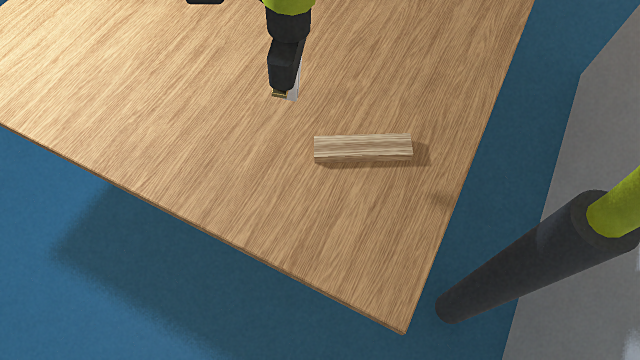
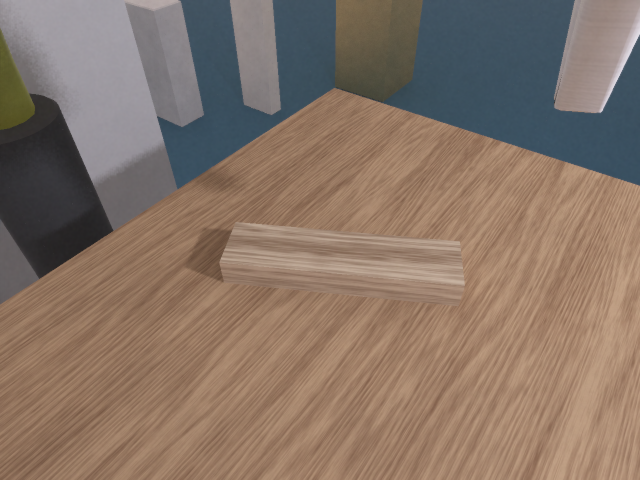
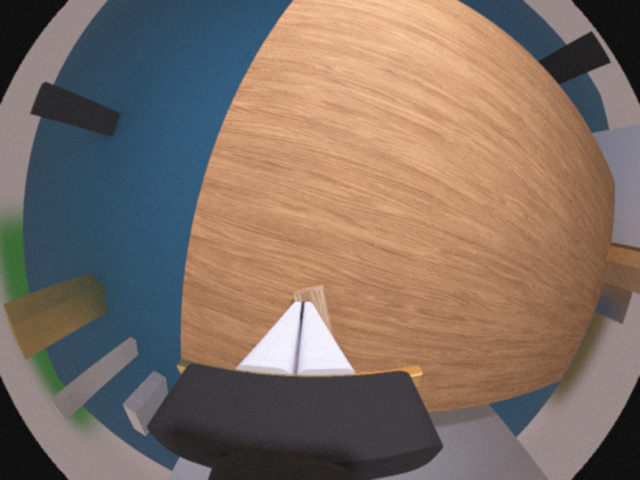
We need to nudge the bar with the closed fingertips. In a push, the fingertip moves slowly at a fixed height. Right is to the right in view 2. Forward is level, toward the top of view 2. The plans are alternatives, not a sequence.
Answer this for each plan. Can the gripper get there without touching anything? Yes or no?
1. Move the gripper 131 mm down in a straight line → No
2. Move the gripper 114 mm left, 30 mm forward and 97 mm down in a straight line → Yes
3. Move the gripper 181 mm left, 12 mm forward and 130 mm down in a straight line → No
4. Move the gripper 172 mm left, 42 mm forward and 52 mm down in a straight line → Yes
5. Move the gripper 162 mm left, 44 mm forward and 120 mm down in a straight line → No
